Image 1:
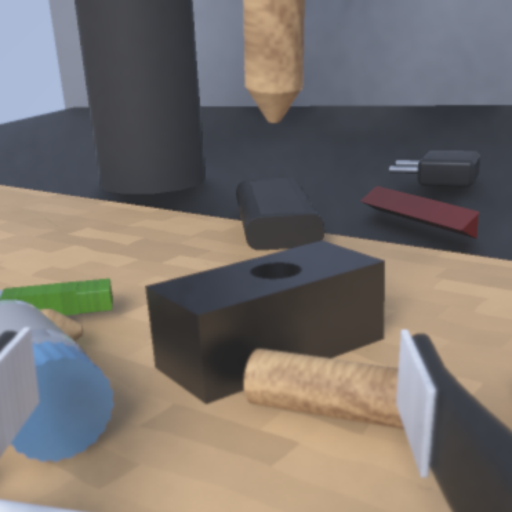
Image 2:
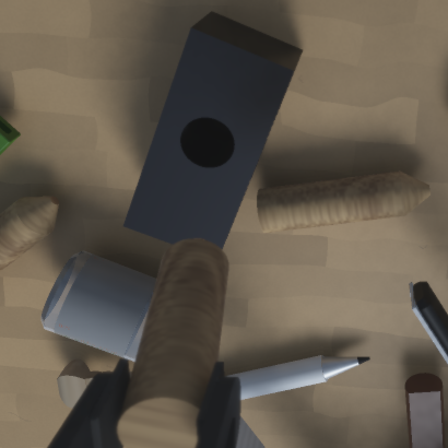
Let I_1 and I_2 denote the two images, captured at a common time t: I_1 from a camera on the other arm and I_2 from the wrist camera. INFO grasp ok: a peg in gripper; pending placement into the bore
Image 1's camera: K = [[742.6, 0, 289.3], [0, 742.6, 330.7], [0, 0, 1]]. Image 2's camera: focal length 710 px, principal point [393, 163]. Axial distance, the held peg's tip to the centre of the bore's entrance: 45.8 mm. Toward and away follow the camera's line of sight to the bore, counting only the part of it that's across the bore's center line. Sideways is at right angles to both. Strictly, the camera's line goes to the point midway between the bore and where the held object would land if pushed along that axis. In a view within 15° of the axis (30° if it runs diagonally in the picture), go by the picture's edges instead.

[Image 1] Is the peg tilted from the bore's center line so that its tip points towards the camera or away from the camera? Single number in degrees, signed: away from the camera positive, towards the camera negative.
8

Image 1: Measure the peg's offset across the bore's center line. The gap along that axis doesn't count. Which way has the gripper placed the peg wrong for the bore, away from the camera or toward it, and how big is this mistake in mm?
Toward the camera, 11.6 mm.

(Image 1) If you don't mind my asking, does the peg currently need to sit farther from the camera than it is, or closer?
farther

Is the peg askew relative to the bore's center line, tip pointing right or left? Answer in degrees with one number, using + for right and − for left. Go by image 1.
-3

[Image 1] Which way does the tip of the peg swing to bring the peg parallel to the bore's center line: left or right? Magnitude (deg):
Right, 3°

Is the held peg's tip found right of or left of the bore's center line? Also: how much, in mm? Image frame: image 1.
Right, 1.5 mm

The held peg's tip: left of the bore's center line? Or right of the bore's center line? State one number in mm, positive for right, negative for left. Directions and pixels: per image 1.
1.5
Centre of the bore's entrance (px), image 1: [276, 270]
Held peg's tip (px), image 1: [274, 120]
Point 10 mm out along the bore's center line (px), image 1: [274, 238]
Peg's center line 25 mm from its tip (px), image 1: [274, 20]
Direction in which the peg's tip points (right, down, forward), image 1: [-0.01, 0.85, 0.52]
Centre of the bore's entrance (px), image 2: [207, 143]
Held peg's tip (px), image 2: [199, 244]
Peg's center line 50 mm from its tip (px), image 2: [170, 399]
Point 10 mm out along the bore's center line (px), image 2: [199, 155]
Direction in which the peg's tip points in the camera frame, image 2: [-0.13, -0.46, 0.88]
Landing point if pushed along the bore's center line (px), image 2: [234, 171]
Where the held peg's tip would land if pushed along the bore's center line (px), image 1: [281, 283]

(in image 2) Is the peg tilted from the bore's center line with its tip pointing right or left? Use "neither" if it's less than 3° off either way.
Left

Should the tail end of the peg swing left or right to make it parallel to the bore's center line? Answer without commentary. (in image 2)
Left
